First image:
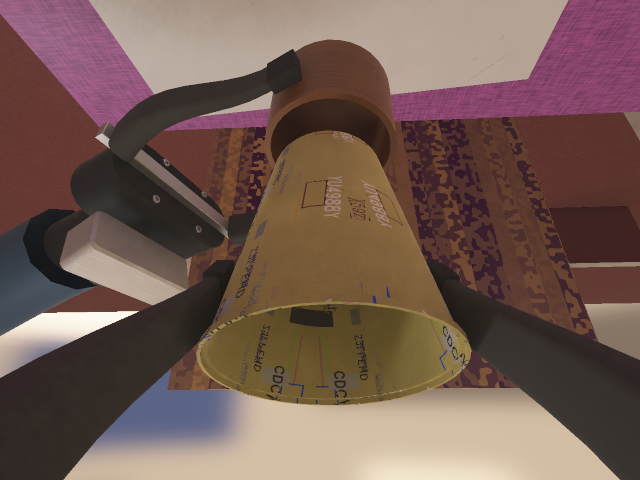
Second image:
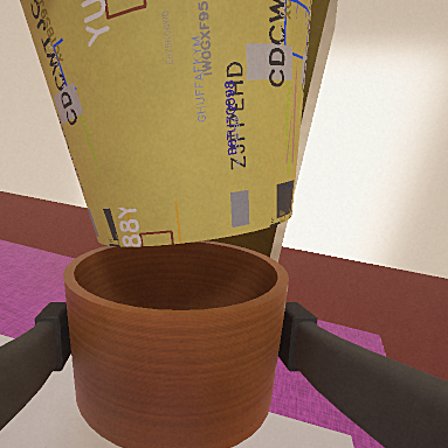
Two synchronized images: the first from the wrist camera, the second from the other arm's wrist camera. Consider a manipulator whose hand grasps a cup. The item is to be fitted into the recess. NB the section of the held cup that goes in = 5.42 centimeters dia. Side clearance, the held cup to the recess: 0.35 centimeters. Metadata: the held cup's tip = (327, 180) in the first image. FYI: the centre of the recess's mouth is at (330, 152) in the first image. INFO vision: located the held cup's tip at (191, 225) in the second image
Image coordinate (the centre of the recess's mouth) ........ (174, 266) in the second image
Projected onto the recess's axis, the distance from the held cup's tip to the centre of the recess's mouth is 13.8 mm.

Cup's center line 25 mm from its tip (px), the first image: (328, 214)
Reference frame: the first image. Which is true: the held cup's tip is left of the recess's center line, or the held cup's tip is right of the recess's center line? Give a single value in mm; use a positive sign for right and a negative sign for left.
-1.1
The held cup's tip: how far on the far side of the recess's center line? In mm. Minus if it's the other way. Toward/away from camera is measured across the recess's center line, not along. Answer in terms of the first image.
5.4
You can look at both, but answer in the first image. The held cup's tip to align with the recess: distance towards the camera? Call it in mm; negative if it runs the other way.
5.4
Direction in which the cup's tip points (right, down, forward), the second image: [0.14, 0.95, 0.28]
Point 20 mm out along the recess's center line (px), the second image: (175, 201)
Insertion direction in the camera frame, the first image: [0.03, -0.86, 0.52]
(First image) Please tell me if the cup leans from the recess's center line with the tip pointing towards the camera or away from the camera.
Away
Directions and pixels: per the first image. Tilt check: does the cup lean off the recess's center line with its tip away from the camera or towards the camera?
Away
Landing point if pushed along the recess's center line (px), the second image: (190, 270)
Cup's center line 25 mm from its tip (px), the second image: (180, 132)
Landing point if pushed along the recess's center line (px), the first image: (327, 160)
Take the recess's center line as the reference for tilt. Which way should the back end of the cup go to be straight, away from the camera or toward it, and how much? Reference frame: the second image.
Toward the camera, 5 degrees.
